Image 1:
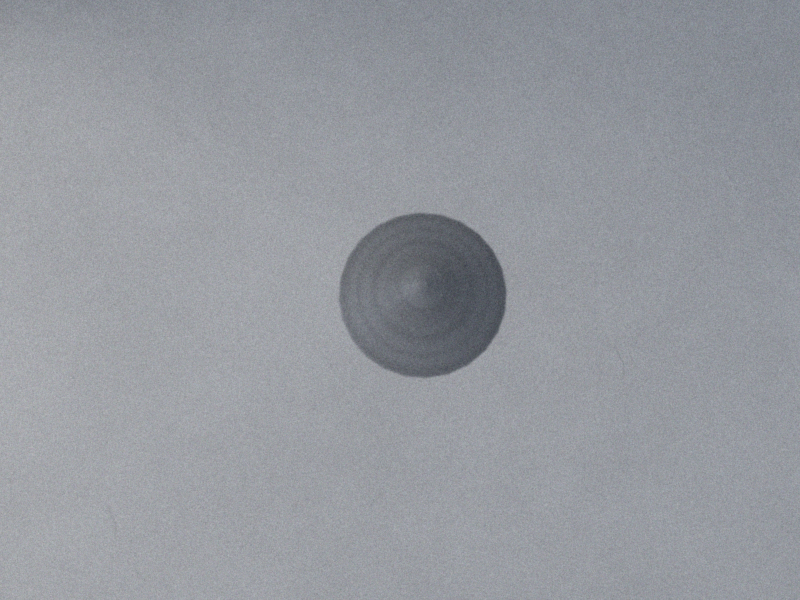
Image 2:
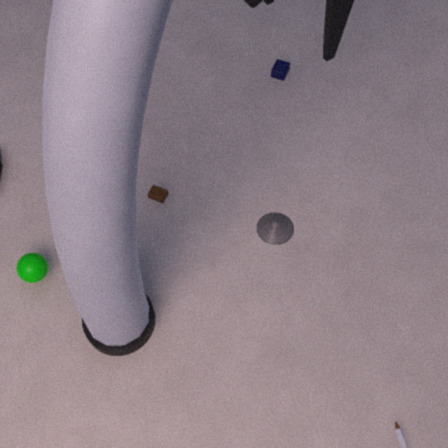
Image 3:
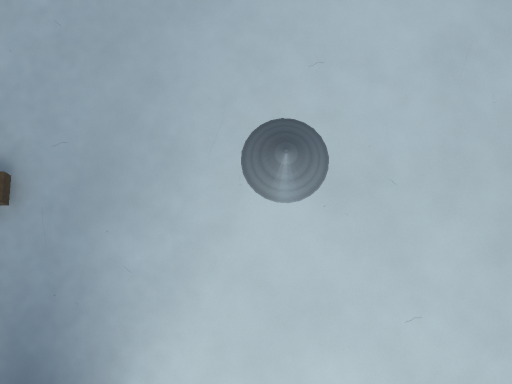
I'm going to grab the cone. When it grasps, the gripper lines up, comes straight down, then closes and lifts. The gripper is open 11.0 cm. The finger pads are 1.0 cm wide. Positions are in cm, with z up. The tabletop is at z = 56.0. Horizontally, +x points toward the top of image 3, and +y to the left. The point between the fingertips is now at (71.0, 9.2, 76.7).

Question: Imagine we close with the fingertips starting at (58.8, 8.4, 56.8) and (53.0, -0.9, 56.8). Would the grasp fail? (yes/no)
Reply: yes
